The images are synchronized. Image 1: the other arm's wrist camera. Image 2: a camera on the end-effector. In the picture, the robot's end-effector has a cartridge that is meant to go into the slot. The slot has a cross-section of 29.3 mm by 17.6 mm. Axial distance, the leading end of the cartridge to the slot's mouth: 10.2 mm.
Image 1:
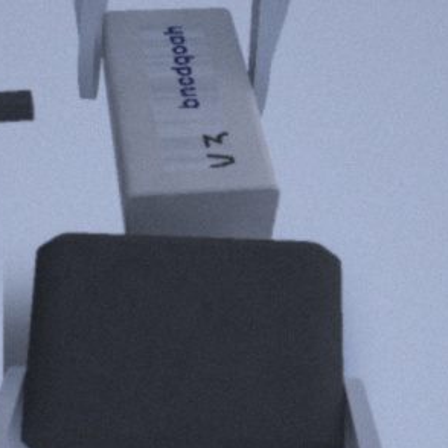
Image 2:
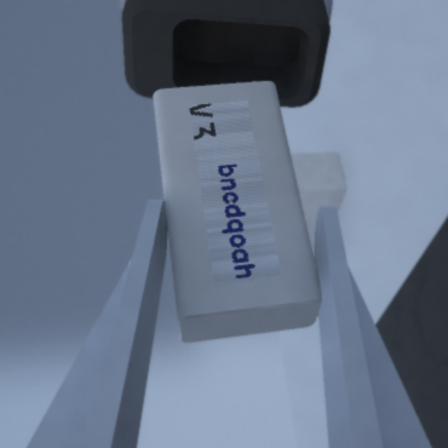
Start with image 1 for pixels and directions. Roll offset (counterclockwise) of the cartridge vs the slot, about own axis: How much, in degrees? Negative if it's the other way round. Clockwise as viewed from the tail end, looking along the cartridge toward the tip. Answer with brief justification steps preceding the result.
Across its tip, its midline runs from [125, 226] to [277, 217]
Matched to the slot, that would run from [125, 229] to [277, 214]
So it's rolled about 3° counterclockwise
Answer: 3

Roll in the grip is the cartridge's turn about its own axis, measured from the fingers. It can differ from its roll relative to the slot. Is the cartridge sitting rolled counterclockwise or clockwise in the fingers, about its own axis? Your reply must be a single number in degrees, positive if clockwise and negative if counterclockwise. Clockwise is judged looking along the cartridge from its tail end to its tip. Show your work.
Across its tip, its midline runs from [125, 226] to [277, 217]
Square in the fingers, that would run from [125, 224] to [276, 219]
So it's rolled about 2° clockwise
Answer: 2

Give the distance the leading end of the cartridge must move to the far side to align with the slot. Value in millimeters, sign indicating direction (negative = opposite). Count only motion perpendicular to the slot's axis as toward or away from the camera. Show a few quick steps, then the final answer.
Image 1: tip at [202, 221], slot at [168, 265]
Image 2: tip at [214, 105], slot at [239, 61]
Let g be the gap along the axis, d the offset away from image 1's camera, and s the offset to the right in image 1
s ≈ 5.1 mm
In image 1 it looks 7.3 mm out along the axis: 0.91 g - 0.41 d + 0.01 s = 7.3
In image 2 it looks 8.8 mm out along the axis: 0.49 g + 0.87 d - 0.08 s = 8.8
Solving: g = 10.2 mm, d = 4.9 mm
Answer: -4.9

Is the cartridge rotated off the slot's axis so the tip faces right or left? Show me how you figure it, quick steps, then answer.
Tip at [202, 221]
30 mm back along its center line: [178, 103]
If it were straight, that would be at [206, 63]
The difference has a component of 27.0 px left
At about 5.62 px/mm, that's 27.0 / 5.62 = 4.8 mm
Its tail end leans asin(4.8 / 30) = 9° that way, so its tip points right
Answer: right

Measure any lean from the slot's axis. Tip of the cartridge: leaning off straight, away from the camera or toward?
Toward

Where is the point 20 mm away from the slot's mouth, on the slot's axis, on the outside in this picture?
[173, 150]

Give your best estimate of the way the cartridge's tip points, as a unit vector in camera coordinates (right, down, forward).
[0.14, 0.85, -0.51]

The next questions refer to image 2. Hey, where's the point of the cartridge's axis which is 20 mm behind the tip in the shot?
[227, 185]

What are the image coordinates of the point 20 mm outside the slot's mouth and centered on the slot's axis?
[241, 113]

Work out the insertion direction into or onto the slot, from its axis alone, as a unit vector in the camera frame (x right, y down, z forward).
[-0.03, -0.70, 0.72]

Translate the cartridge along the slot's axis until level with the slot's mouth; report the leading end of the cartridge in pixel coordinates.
[215, 79]

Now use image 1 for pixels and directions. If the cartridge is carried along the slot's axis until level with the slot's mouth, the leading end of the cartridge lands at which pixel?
[200, 279]
